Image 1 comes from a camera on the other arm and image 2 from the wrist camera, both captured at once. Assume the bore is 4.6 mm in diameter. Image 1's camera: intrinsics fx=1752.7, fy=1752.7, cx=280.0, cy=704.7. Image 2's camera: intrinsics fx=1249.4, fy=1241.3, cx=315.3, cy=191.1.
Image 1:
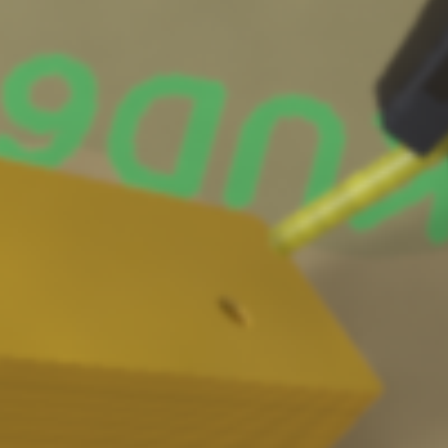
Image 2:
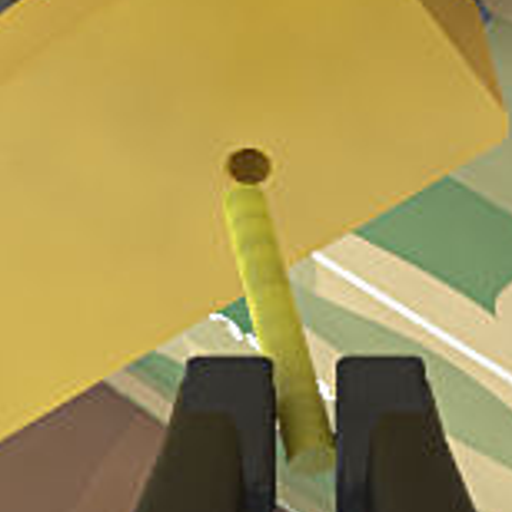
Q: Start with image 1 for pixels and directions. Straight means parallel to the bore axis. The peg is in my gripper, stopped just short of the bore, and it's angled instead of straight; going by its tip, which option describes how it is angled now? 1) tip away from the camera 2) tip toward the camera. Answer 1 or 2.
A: 1
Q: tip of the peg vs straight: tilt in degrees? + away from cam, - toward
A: +6°
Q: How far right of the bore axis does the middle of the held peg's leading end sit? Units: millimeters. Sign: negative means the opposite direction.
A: -1.2
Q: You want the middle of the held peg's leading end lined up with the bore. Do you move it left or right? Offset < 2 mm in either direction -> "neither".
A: neither
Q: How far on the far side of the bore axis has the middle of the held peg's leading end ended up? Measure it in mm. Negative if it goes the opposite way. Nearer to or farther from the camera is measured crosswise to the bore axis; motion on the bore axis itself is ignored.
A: 2.7
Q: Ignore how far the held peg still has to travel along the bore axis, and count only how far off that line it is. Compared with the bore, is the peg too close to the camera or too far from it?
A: Too far
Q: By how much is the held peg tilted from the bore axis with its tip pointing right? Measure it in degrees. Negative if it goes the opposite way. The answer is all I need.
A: -16
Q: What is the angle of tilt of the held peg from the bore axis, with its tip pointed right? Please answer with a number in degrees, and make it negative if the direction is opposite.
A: -16
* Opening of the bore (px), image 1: [233, 311]
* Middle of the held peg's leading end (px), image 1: [278, 243]
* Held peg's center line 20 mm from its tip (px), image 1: [401, 165]
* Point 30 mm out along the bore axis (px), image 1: [378, 138]
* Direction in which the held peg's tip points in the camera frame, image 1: [-0.77, 0.35, 0.54]
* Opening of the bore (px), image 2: [249, 169]
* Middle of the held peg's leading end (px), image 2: [243, 199]
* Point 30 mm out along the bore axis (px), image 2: [236, 360]
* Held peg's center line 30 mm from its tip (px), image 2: [313, 457]
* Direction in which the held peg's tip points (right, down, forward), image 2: [-0.23, -0.69, 0.69]
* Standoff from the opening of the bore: 10.0 mm
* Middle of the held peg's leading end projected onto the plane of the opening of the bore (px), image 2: [247, 145]
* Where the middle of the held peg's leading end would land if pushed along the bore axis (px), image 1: [232, 298]
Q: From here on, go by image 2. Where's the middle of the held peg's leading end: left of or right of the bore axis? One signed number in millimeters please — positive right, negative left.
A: -0.4
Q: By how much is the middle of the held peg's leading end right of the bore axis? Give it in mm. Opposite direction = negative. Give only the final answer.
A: -0.4
